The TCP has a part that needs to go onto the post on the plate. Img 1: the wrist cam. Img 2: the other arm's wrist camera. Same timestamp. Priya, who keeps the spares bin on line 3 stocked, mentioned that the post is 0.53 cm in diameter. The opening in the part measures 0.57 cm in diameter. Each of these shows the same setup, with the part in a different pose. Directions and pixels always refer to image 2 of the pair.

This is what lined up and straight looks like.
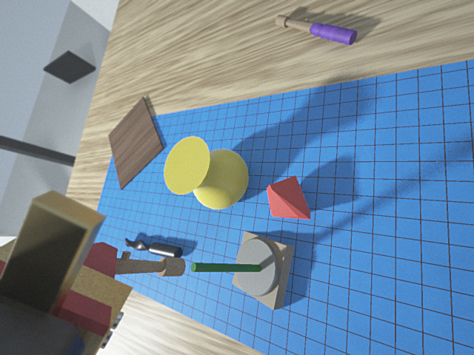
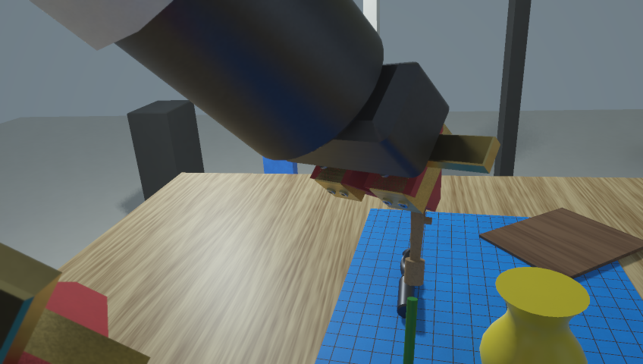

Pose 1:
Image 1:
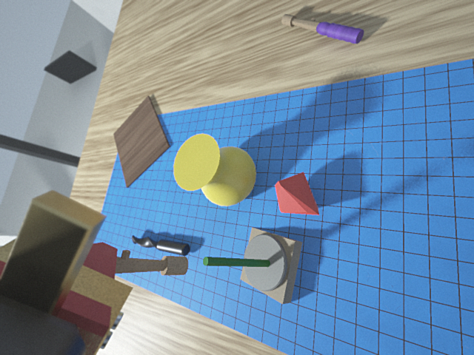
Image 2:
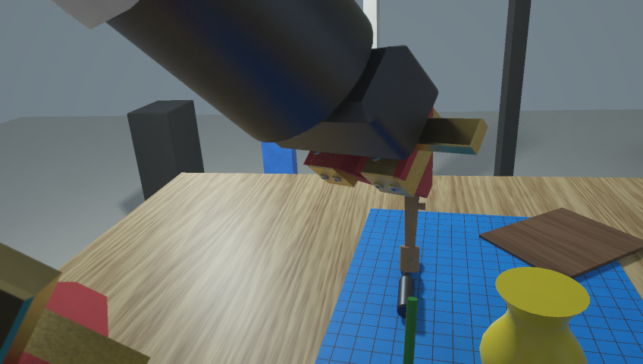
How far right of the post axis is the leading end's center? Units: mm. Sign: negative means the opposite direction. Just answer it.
-2.6

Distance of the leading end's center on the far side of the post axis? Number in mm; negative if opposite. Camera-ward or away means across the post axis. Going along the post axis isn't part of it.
-0.8

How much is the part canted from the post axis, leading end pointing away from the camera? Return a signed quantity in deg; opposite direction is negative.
-5
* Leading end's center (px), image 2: (409, 270)

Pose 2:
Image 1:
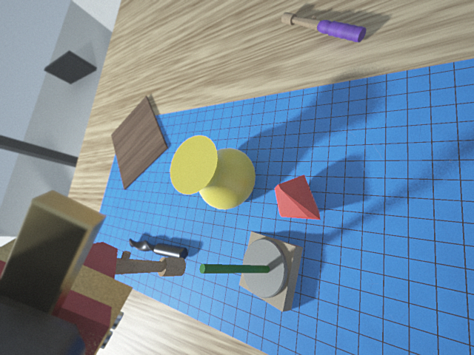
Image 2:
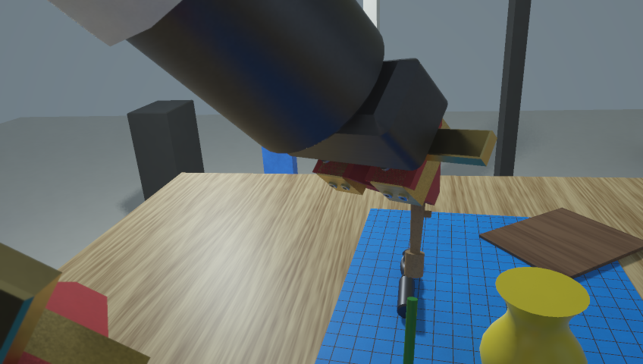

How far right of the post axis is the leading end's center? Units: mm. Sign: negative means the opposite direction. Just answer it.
-0.3

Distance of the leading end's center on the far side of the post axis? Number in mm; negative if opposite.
+5.6

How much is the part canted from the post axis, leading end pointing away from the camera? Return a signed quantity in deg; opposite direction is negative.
0
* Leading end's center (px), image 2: (413, 275)
